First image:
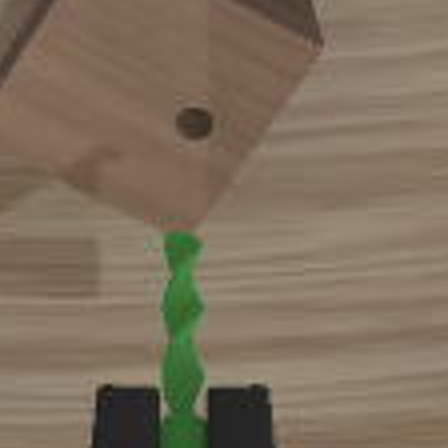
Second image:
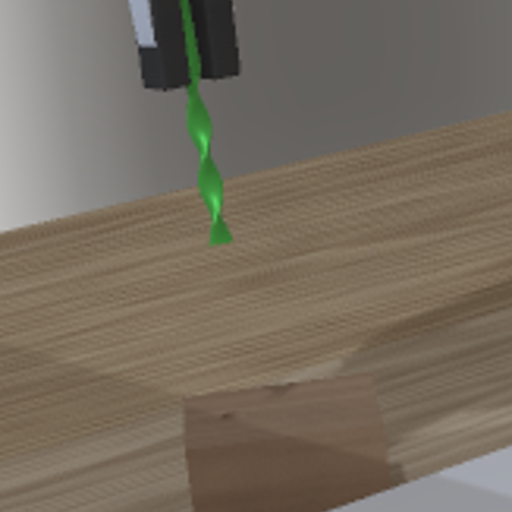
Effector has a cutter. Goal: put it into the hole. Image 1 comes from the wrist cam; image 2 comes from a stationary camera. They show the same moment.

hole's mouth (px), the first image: (193, 123)
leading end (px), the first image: (183, 239)
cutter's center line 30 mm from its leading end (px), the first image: (183, 391)
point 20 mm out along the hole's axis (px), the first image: (194, 183)
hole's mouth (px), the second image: (235, 415)
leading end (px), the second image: (221, 243)
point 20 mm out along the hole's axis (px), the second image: (223, 323)
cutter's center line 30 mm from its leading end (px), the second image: (194, 101)
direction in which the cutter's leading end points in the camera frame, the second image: [0.18, 0.97, 0.18]
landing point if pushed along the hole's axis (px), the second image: (243, 413)
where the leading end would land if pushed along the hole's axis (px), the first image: (183, 120)
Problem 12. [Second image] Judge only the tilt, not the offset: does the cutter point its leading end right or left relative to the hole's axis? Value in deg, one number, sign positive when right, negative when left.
3
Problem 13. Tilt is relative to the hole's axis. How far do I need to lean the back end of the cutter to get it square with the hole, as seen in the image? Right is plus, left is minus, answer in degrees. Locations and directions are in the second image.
3°
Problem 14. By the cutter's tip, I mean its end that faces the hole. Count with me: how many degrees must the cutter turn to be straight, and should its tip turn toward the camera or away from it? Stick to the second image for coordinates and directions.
6 degrees, away from the camera.
